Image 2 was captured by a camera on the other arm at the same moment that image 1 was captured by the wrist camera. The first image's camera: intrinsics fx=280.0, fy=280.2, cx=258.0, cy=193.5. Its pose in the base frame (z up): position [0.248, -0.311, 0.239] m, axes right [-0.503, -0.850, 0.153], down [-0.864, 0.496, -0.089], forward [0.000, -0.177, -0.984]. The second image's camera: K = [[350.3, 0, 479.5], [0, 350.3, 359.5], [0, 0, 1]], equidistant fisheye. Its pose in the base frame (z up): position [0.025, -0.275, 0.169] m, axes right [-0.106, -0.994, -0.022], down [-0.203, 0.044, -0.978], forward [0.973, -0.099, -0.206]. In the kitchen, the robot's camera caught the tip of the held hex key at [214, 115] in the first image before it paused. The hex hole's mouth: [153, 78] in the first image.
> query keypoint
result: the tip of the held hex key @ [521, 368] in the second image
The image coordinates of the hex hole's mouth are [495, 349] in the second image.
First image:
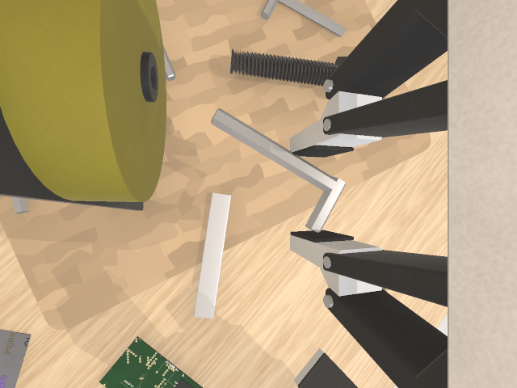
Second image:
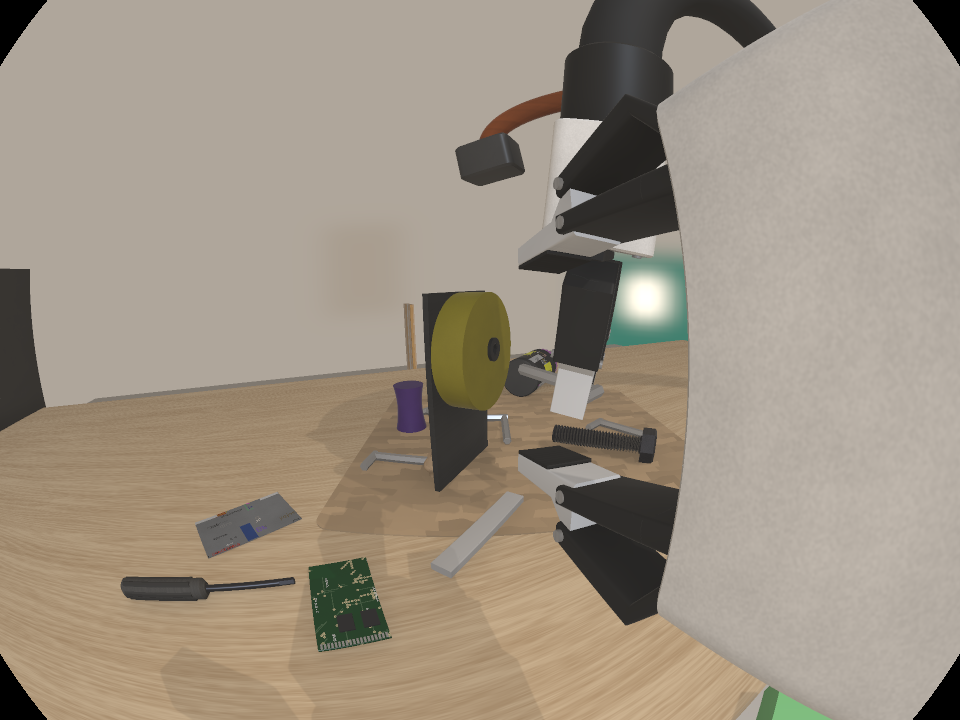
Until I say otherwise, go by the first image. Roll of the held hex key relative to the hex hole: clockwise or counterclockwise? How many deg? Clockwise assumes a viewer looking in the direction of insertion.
Counterclockwise, 5°
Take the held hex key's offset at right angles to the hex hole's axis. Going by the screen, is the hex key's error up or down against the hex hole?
The error is down on the screen.
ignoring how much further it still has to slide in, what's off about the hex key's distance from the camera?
it's too far
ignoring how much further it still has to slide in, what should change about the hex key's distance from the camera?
make it closer
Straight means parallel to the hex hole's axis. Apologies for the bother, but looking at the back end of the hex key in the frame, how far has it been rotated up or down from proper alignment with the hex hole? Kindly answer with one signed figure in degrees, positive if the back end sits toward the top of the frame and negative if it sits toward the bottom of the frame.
-27°
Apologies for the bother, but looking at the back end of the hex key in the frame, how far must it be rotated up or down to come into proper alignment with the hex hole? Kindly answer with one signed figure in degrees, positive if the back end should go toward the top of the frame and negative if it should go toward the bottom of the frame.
+27°
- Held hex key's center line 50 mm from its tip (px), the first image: [299, 166]
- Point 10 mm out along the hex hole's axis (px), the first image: [177, 80]
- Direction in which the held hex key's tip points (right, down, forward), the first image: [-0.86, -0.49, -0.14]
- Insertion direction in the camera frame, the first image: [-0.99, -0.02, -0.15]
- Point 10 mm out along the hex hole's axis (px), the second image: [506, 350]
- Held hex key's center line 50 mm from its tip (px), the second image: [569, 384]
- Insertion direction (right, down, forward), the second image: [-0.90, -0.07, 0.42]
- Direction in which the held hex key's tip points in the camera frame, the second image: [-0.60, -0.20, 0.78]
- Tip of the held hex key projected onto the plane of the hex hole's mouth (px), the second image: [491, 366]
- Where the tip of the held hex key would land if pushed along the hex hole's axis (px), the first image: [158, 111]
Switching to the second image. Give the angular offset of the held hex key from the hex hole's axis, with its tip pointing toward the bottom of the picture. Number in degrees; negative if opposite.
-9
